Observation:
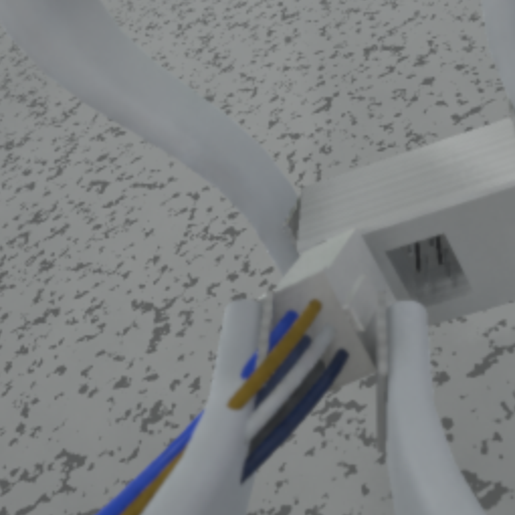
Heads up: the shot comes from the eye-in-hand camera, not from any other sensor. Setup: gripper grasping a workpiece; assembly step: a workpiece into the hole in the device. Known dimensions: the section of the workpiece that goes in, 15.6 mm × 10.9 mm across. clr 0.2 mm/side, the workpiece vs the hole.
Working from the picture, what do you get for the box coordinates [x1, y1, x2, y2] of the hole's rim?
[384, 233, 474, 309]

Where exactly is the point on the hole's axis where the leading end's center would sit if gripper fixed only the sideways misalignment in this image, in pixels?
(432, 293)

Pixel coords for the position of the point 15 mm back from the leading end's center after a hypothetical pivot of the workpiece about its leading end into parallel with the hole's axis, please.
(350, 346)

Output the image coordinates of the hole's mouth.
(430, 272)

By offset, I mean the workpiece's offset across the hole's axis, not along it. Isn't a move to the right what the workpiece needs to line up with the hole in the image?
Yes

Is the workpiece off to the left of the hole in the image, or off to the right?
It's off to the left.

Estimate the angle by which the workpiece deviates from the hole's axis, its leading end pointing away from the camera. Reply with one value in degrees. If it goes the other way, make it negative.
24

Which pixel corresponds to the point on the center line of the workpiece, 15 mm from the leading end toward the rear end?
(330, 313)

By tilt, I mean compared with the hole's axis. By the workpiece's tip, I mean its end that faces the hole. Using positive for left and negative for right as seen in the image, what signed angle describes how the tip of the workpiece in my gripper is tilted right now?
-11°

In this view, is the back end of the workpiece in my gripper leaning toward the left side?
Yes

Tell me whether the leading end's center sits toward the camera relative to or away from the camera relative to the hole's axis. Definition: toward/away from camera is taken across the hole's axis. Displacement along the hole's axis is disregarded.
toward

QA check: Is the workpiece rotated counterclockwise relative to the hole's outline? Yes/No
Yes

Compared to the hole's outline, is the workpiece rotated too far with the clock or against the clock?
against

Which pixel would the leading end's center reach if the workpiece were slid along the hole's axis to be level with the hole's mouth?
(351, 257)

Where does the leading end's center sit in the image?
(351, 278)

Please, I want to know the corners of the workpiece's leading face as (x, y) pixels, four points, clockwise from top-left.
(304, 251), (357, 226), (399, 305), (346, 328)

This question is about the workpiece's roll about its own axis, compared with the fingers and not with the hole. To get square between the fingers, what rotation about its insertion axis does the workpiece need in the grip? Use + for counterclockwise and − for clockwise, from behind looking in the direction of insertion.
-29°

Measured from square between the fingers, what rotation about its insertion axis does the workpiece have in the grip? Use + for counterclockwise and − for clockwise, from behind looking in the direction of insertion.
29°

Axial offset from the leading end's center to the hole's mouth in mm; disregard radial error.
5.0 mm
